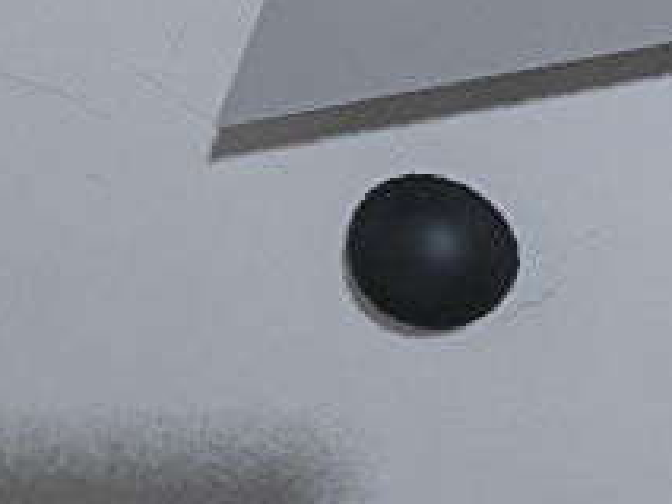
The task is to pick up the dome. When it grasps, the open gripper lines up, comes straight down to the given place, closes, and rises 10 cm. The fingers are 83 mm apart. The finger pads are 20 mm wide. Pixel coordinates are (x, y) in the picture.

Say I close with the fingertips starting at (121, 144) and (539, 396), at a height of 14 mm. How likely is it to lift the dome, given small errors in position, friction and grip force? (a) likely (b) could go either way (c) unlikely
c
